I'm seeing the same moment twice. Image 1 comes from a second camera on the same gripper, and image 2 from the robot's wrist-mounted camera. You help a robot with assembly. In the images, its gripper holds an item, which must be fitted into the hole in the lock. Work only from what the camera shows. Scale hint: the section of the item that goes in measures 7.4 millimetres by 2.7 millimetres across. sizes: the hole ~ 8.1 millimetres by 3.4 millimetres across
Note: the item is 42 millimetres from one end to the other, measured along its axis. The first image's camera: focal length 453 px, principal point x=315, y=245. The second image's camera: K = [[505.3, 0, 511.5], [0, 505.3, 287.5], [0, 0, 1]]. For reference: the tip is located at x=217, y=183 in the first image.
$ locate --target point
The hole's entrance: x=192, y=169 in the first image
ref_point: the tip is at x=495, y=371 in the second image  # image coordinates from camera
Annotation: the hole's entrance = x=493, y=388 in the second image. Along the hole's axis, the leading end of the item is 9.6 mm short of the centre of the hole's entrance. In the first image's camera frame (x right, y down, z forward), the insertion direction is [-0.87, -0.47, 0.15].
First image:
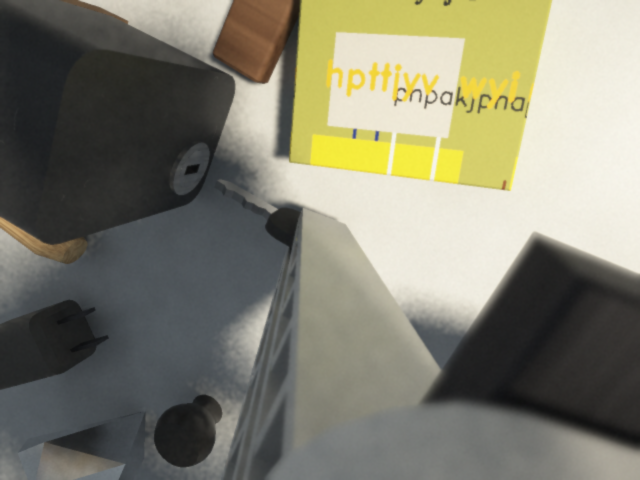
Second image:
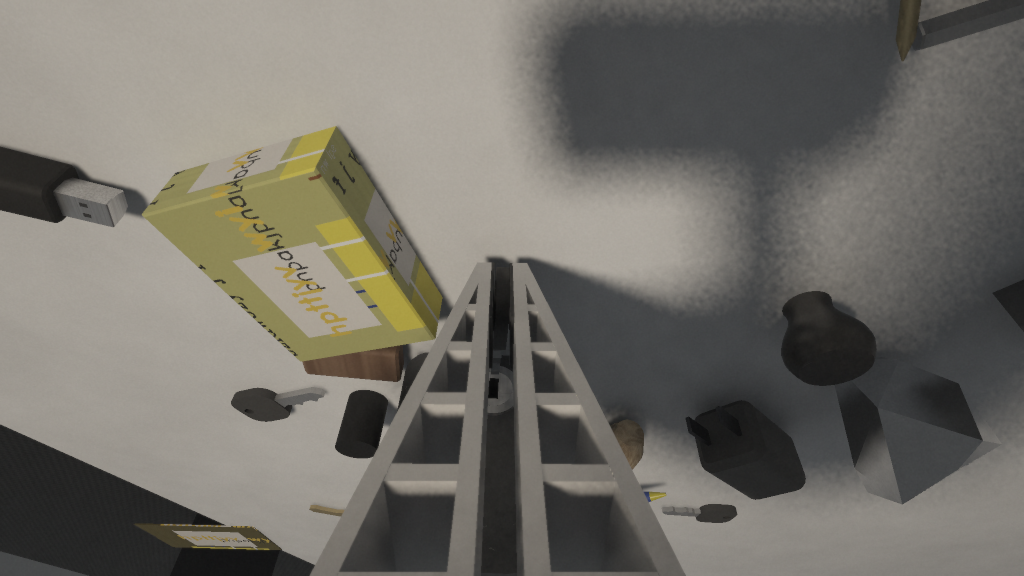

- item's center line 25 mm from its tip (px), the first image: x=282, y=221
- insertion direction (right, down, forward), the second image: [-0.03, 0.67, 0.74]
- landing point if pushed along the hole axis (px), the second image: x=494, y=386
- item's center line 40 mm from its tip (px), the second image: x=502, y=288
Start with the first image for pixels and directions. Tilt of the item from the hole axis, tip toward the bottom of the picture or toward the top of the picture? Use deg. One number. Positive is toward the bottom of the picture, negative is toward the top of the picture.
-2
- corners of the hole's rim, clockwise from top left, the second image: x=489, y=378, x=498, y=378, x=497, y=398, x=487, y=398
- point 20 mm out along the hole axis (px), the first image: x=243, y=197
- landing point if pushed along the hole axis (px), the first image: x=192, y=170
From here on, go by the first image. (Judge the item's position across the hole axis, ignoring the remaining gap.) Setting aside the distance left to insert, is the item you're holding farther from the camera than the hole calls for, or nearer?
Farther
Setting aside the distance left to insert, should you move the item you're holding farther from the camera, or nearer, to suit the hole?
Nearer
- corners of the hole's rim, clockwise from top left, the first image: x=186, y=165, x=200, y=163, x=197, y=172, x=183, y=175
